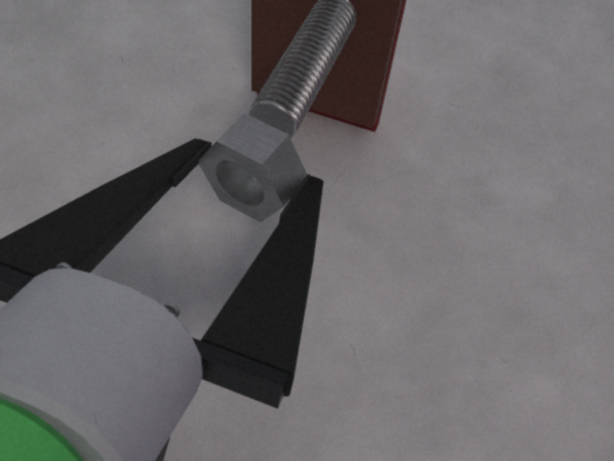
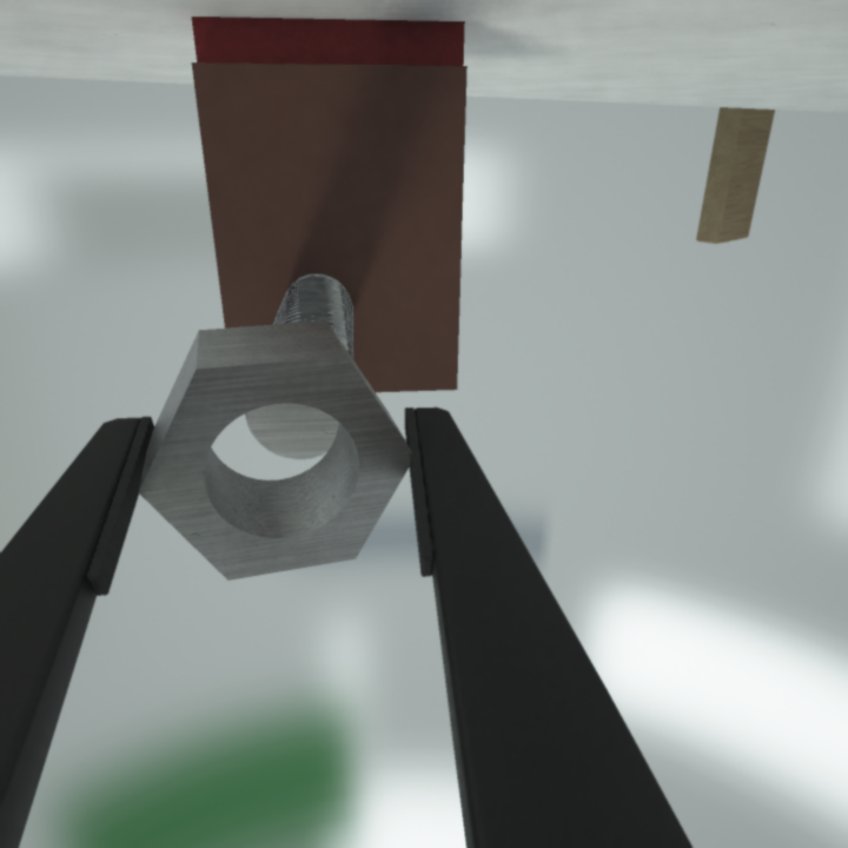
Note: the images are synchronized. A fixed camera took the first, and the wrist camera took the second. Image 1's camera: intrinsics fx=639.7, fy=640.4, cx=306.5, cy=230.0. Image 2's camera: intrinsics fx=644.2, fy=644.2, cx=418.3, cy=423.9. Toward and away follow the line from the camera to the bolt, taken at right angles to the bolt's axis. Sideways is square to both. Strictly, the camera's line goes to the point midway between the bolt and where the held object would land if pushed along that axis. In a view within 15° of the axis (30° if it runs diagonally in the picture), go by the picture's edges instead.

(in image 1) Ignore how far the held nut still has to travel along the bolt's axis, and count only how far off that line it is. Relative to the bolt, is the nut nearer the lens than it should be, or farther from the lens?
Farther
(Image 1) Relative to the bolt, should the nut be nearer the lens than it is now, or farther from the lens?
Nearer
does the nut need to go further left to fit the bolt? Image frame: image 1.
yes
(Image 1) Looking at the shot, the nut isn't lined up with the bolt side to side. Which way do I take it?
Left
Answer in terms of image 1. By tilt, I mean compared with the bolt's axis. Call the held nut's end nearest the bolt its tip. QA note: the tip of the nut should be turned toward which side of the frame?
Left
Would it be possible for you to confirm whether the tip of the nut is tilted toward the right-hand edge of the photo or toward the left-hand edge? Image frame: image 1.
It is tilted toward the right-hand edge.
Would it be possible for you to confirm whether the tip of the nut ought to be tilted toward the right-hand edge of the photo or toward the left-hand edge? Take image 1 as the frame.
It ought to be tilted toward the left-hand edge.
